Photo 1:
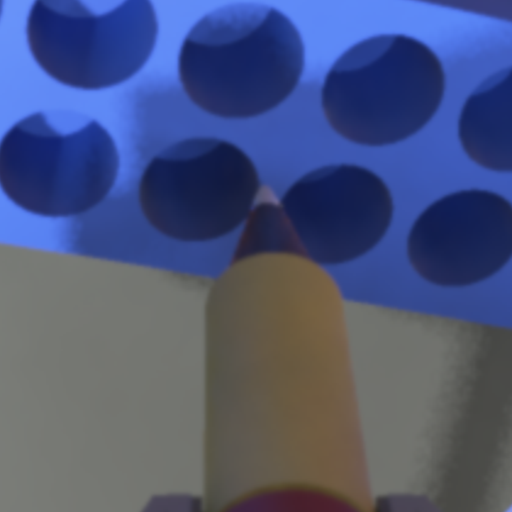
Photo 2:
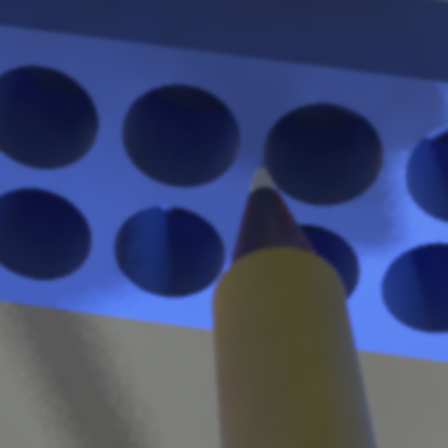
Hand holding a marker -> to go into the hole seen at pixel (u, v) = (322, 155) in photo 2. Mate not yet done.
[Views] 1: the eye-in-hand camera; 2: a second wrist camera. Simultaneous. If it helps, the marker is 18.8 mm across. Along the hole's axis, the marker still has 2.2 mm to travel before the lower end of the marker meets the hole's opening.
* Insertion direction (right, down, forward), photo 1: [-0.11, -0.54, 0.84]
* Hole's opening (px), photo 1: (199, 190)
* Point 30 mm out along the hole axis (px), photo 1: (226, 301)
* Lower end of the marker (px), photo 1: (264, 191)
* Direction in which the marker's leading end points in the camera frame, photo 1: [0.02, -0.51, 0.86]
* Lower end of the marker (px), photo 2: (260, 172)
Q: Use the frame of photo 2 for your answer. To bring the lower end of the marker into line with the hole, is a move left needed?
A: No
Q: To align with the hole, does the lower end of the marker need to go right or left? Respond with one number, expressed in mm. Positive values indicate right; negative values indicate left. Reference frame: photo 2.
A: 9.8
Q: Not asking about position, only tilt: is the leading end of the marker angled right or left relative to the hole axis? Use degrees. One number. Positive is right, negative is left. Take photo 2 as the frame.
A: -7.8
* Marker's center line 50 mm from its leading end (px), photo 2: (288, 378)
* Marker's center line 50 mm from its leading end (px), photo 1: (279, 384)
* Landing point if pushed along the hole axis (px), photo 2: (261, 165)
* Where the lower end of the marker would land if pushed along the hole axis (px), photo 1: (262, 183)
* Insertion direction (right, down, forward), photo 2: [0.10, -0.56, 0.82]
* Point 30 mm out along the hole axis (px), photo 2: (318, 264)
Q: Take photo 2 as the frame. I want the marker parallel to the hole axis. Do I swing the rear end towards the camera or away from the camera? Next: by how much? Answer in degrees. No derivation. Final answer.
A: Towards, 0.6°
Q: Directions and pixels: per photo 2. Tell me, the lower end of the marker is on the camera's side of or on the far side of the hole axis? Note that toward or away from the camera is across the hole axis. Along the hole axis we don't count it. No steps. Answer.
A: Far side
